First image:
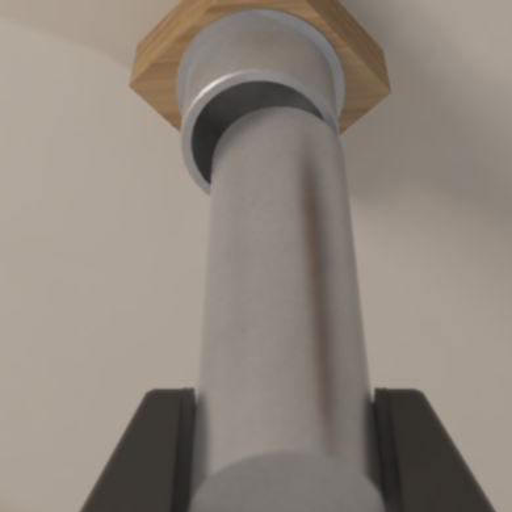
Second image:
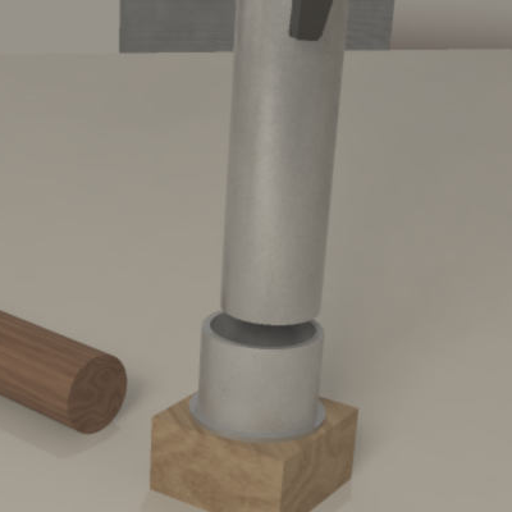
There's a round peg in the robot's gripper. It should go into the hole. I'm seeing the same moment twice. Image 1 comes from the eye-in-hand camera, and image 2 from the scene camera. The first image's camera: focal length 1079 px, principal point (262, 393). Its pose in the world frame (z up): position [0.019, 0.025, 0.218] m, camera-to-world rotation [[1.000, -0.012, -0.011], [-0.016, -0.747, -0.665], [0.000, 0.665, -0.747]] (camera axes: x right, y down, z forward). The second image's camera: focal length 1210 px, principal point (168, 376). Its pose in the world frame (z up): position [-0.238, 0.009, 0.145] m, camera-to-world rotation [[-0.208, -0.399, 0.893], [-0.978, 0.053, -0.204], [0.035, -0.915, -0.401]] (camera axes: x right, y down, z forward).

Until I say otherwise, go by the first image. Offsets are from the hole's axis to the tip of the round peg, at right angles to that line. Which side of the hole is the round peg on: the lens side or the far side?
the far side

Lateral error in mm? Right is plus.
3 mm

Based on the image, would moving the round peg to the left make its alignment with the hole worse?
No

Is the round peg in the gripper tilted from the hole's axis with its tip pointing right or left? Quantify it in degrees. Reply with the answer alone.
0 deg
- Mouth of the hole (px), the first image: (260, 145)
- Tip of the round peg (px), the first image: (278, 167)
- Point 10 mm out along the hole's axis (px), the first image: (260, 173)
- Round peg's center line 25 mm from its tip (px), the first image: (280, 246)
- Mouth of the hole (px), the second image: (262, 326)
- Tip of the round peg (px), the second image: (270, 306)
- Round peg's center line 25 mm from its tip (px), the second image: (277, 204)
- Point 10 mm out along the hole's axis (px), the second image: (265, 286)
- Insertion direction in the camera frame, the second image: [-0.03, 0.92, 0.40]
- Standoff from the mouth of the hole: 4 mm
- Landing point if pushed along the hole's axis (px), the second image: (269, 321)
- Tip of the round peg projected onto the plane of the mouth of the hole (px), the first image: (278, 157)

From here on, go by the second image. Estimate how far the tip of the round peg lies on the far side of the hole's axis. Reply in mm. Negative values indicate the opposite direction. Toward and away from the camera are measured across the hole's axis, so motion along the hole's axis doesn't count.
4

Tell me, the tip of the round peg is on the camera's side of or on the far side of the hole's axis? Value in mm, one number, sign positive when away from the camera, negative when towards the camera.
4
